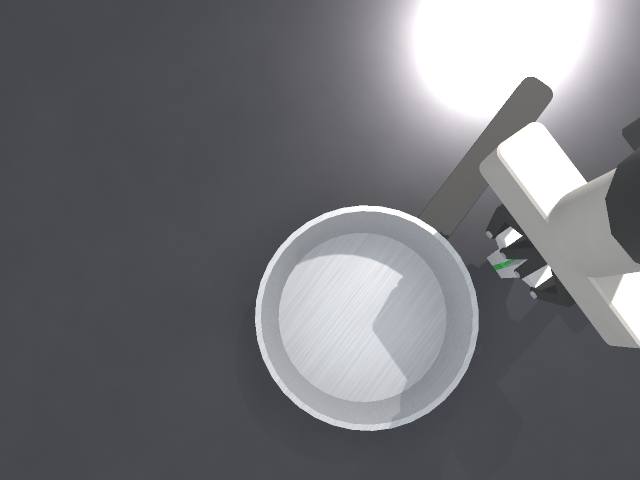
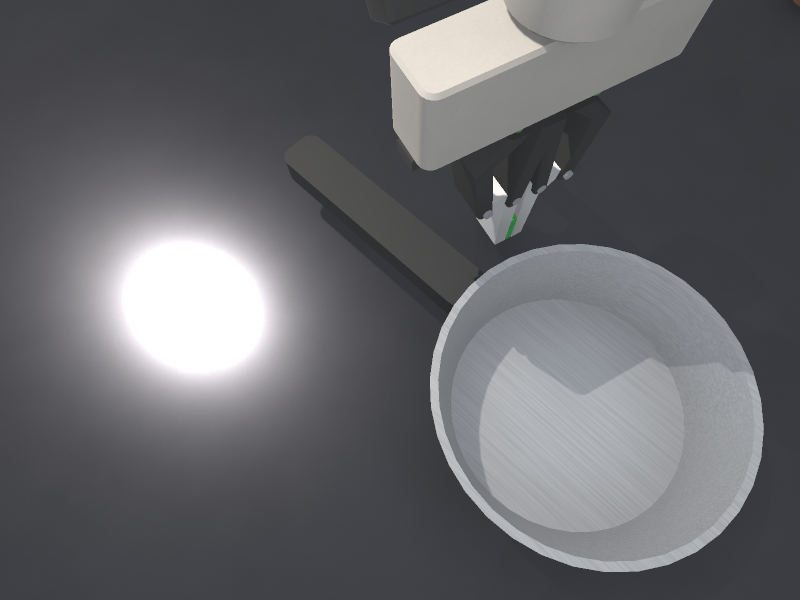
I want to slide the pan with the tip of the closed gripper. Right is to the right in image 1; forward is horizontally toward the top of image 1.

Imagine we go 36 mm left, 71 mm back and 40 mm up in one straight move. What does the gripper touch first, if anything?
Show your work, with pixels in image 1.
Path of the gripper's tip: [505, 259] to [468, 373]
Height above the table: 8 mm to 48 mm
After 40 mm, a finger hits the pan at [476, 303].
Answer: The pan
